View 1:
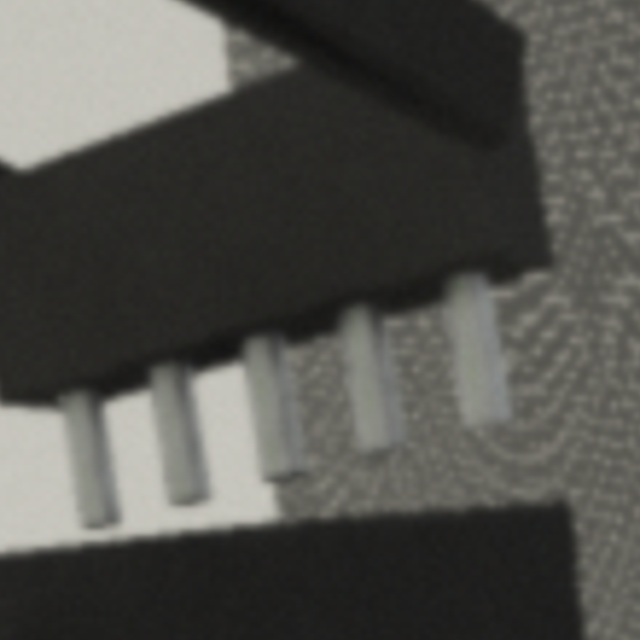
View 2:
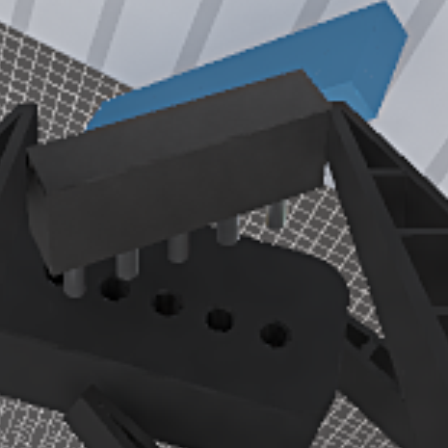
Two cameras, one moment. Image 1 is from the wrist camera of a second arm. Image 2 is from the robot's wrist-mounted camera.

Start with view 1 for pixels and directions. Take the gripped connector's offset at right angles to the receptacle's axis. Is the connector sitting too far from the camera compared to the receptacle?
Yes
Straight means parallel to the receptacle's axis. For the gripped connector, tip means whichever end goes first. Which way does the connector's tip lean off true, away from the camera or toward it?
Toward
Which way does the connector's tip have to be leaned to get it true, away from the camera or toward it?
Away
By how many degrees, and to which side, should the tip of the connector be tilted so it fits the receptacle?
3° to the left
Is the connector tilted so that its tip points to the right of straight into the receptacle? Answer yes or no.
yes
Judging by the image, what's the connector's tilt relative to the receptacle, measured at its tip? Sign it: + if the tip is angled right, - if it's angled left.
3°
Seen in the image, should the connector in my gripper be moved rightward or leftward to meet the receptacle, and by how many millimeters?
Leftward, 5.8 mm
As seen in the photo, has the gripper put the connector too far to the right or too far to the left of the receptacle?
It has put it too far to the right.
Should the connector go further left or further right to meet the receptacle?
left
